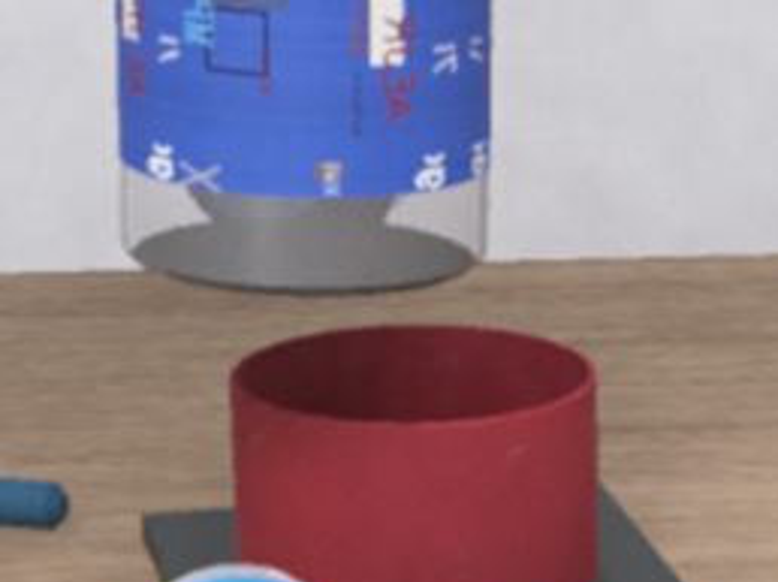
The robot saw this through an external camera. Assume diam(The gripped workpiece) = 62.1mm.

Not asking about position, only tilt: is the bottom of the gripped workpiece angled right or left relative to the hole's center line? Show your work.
Bottom at x=305, y=255
30 mm back along its center line: x=305, y=80
If it were straight, that would be at x=298, y=81
The difference has a component of 6.7 px right
At about 6.04 px/mm, that's 6.7 / 6.04 = 1.1 mm
Its back end leans asin(1.1 / 30) = 2° that way, so its bottom points left
Answer: left

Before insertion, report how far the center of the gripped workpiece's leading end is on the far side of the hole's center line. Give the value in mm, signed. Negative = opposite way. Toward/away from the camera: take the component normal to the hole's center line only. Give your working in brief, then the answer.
Bottom at x=305, y=255, hole at x=414, y=371
Gap along the axis ≈ 29.4 mm
Pushed straight in, it lands at x=311, y=420
Its miss has a component of 46.2 px closer to the camera
Scale that way ≈ 1.6 px/mm
Offset = 46.2 / 1.6 = 28.9 mm
Answer: -28.9

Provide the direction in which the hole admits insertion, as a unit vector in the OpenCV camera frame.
[-0.03, 0.93, 0.37]

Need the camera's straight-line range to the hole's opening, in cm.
69.3 cm
